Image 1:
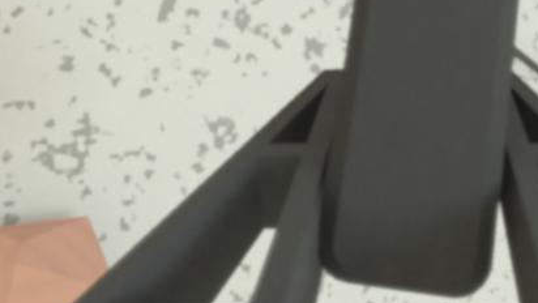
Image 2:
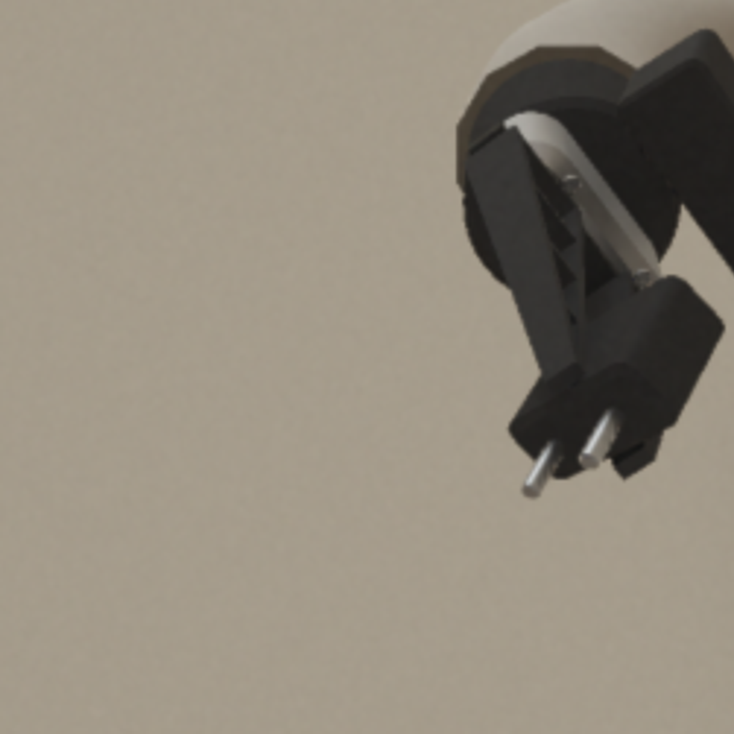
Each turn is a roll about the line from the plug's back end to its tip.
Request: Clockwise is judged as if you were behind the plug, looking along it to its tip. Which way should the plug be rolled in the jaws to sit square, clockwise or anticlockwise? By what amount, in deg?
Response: 8° anticlockwise
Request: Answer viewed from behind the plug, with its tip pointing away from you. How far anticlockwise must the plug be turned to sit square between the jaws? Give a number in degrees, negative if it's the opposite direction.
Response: 8
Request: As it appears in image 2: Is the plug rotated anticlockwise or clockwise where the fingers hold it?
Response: Anticlockwise
